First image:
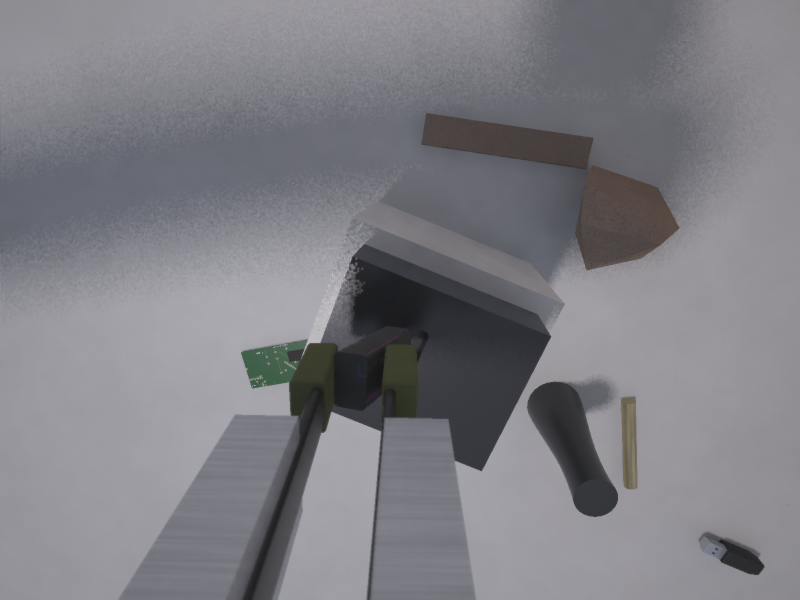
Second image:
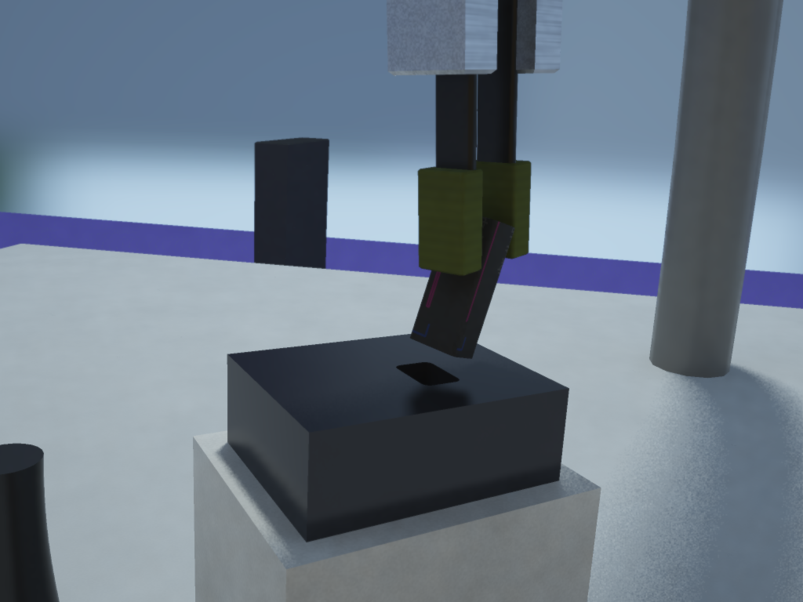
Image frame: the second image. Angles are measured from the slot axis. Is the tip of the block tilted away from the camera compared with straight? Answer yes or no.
no
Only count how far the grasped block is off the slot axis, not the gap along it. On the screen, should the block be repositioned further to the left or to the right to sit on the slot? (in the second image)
It should be repositioned further to the left.
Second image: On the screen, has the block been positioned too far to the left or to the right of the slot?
It has been positioned too far to the right.
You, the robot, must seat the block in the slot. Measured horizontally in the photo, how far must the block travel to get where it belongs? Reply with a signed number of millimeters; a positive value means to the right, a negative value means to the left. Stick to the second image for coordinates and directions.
-3.3 mm
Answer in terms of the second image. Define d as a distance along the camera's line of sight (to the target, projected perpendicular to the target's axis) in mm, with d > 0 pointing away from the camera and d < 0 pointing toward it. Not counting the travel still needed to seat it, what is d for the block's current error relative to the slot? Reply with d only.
1.1
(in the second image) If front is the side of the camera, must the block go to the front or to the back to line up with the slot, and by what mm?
To the front, 1.1 mm.
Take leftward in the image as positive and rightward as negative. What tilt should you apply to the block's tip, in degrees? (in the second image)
-14°
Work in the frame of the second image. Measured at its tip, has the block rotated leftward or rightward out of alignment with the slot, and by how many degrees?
Leftward, 14°
